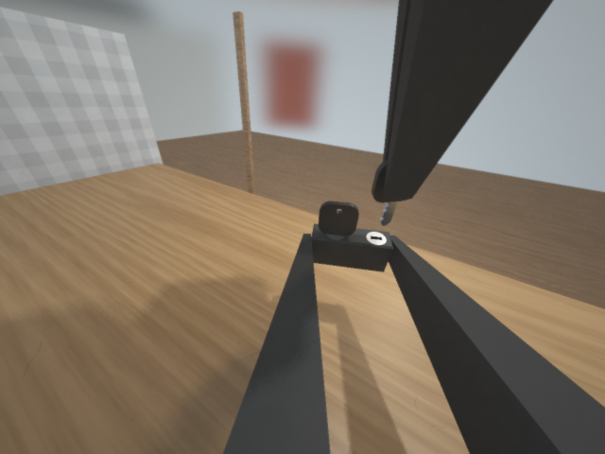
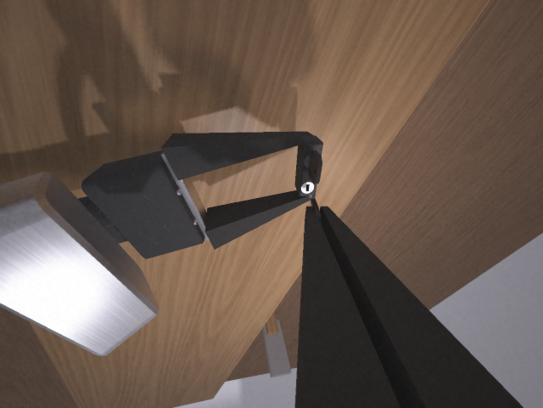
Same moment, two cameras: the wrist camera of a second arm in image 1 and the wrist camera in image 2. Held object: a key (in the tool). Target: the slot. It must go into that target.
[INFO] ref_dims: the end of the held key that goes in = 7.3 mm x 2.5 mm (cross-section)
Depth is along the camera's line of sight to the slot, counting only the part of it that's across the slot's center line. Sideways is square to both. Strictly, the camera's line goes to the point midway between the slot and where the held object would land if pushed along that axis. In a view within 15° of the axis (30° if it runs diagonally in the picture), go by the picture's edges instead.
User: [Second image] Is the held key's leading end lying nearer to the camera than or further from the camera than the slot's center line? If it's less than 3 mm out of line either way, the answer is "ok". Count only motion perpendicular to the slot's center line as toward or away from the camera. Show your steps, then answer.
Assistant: The second image: leading end at (310, 195), slot at (307, 187)
The first image: leading end at (383, 224), slot at (376, 238)
Let g be the gap along the axis, d the offset away from the second image's camera, and s the offset to the right in the second image
s ≈ -1.3 mm
In the second image it looks 7.9 mm out along the axis: 0.55 g + 0.83 d + 0.01 s = 7.9
In the first image it looks 1.5 mm across the axis (right is positive): 0.71 d - 0.7 s = 1.5
Solving: g = 13.1 mm, d = 0.8 mm
Answer: ok

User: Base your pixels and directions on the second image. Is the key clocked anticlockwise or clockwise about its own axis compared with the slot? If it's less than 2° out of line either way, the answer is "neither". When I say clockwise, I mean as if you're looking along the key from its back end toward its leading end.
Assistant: anticlockwise

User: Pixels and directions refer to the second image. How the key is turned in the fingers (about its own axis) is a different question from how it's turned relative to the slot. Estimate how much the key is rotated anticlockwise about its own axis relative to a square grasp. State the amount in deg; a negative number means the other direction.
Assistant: 15
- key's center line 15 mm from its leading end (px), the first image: (389, 206)
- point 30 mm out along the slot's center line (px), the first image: (387, 201)
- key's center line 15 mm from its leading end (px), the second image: (312, 204)
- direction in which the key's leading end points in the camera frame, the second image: [0.00, -0.55, 0.84]
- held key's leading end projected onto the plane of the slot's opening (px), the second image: (306, 189)
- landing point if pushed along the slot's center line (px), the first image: (378, 239)
